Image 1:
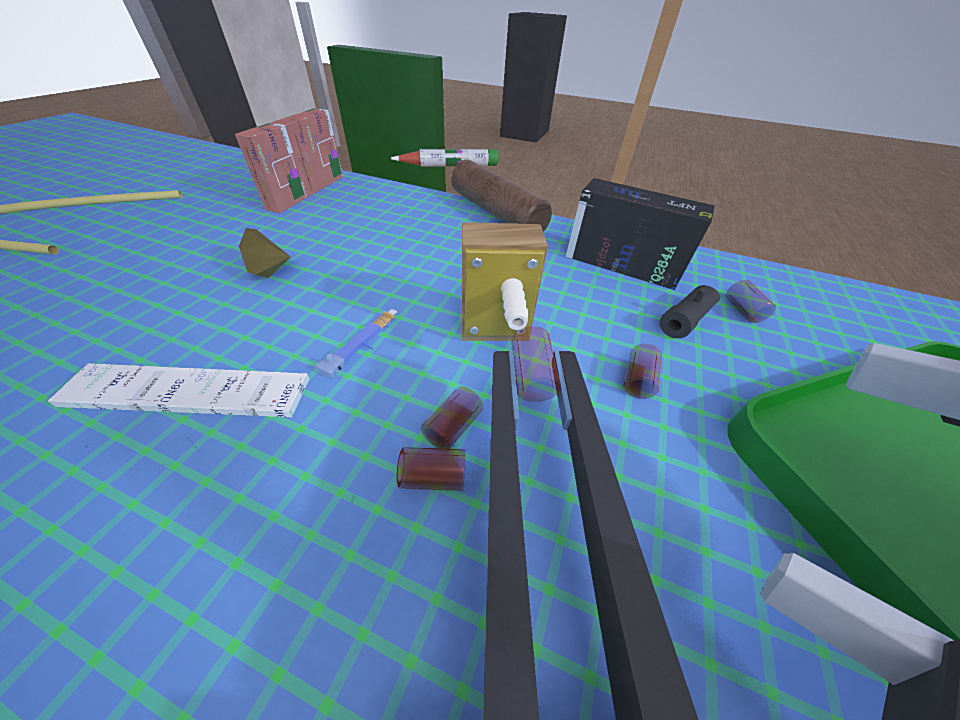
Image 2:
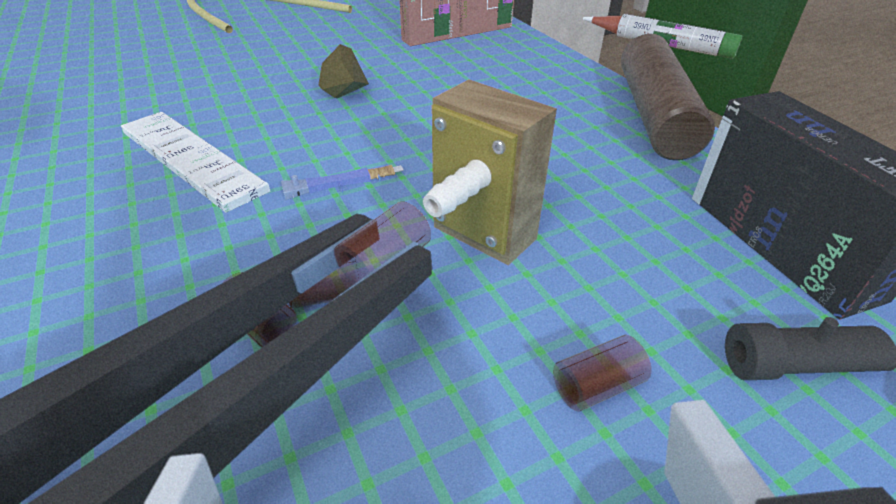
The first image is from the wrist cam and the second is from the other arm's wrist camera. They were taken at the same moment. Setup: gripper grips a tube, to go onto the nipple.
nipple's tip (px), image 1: (517,322)
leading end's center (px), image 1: (530,339)
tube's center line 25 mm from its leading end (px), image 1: (537,387)
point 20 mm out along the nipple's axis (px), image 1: (523,353)
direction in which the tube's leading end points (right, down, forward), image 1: [-0.02, -0.77, 0.64]
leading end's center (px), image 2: (412,223)
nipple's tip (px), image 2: (432,206)
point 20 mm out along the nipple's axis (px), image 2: (393,233)
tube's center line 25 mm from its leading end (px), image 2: (356,265)
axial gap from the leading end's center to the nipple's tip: 14.2 mm
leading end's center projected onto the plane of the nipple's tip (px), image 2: (440,203)
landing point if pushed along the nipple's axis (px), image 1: (526,318)
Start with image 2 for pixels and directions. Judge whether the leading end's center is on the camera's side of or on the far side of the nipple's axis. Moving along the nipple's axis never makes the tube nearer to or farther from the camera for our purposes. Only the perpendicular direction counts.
camera's side
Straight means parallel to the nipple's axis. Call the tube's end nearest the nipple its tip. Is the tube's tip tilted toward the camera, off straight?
Yes.
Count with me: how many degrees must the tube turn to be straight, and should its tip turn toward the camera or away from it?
3.1 degrees, away from the camera.
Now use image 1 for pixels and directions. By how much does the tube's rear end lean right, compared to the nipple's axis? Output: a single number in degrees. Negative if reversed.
-1.9
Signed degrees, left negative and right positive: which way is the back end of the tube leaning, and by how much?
-1.9°
